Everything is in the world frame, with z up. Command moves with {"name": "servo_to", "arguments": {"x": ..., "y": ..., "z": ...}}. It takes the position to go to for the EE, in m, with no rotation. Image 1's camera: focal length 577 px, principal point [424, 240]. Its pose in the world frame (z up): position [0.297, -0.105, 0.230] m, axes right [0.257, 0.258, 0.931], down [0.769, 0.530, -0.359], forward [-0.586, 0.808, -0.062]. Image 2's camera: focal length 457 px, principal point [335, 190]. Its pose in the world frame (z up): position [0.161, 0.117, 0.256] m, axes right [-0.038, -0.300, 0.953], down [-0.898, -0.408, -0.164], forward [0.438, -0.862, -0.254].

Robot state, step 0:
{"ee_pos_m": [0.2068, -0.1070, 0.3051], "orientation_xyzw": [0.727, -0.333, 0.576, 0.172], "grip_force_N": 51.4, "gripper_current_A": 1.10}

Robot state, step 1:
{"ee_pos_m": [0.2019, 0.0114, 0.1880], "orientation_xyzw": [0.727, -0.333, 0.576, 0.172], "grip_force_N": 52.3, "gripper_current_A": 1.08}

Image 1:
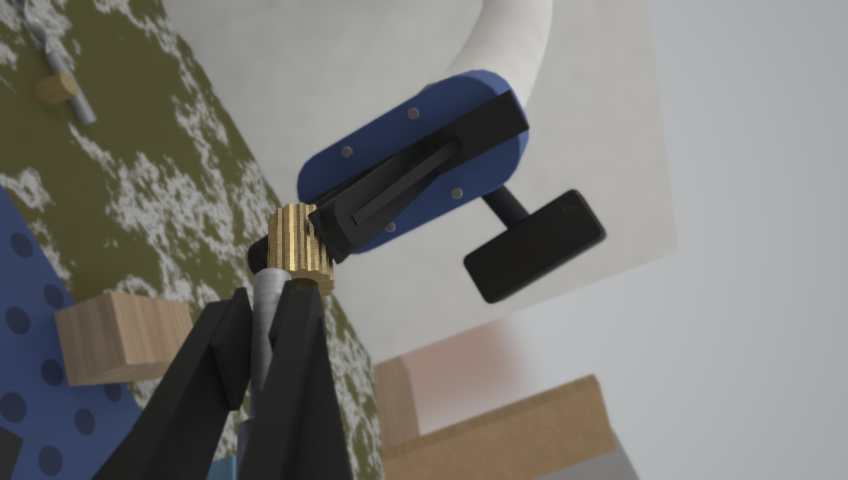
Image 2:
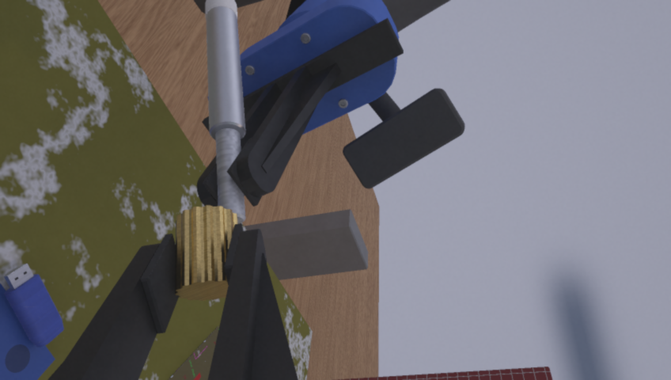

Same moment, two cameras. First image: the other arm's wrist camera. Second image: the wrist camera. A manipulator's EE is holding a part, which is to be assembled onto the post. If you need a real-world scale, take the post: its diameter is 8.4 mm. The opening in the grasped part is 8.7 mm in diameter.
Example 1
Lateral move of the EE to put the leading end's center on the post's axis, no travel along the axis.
{"name": "servo_to", "arguments": {"x": 0.2019, "y": -0.0038, "z": 0.1878}}
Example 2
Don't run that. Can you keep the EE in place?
{"name": "servo_to", "arguments": {"x": 0.2019, "y": 0.0114, "z": 0.1880}}
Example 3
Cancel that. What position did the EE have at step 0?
[0.2068, -0.1070, 0.3051]
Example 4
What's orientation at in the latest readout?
[0.727, -0.333, 0.576, 0.172]
